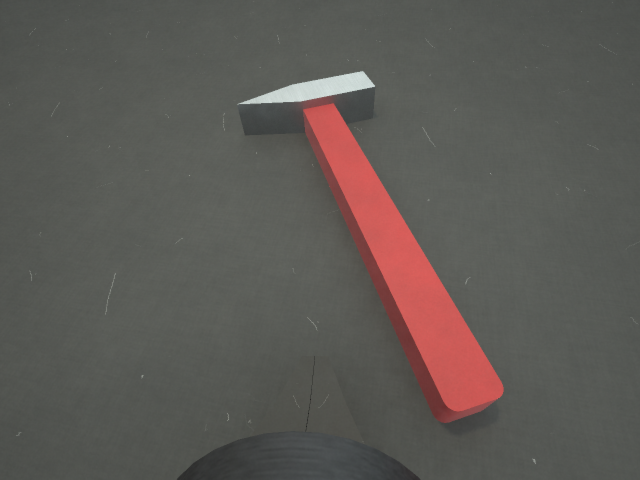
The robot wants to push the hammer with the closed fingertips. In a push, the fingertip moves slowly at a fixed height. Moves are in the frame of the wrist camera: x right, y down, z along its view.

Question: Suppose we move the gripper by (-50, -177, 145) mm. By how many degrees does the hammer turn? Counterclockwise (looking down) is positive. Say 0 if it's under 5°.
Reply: -35

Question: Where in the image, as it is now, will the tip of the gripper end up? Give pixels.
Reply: (260, 100)

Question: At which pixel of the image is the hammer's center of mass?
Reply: (323, 115)

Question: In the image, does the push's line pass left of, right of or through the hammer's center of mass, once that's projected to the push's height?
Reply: Left of it

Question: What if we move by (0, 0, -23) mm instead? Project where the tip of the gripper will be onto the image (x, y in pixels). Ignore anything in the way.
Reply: (314, 386)
